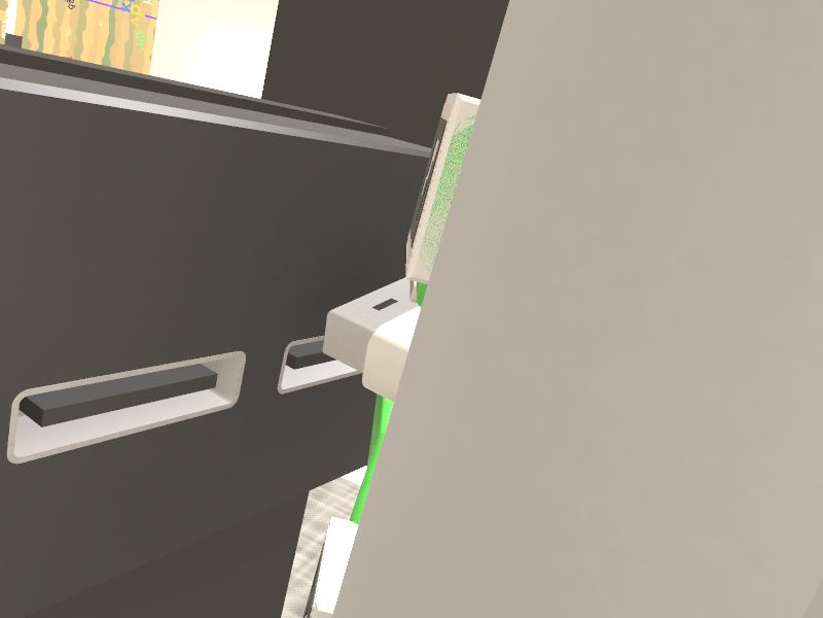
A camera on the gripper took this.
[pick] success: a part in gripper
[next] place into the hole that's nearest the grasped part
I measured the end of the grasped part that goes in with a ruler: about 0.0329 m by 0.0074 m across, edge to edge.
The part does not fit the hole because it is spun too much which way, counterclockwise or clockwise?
counterclockwise
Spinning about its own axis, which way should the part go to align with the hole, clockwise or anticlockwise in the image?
It should go clockwise.
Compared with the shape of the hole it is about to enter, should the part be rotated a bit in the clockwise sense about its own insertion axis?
Yes
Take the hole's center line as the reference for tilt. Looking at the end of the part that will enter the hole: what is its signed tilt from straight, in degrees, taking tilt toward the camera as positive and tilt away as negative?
4°
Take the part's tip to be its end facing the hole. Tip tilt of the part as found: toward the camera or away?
As found, the tip is tilted 4° toward the camera.
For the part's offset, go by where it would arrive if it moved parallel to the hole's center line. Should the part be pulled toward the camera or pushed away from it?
pushed
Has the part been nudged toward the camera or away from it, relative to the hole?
Toward it
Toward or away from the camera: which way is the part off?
Toward the camera
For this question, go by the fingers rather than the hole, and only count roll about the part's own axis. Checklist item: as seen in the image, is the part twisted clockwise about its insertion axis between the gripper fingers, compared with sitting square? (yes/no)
No
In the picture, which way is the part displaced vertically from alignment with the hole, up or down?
Up
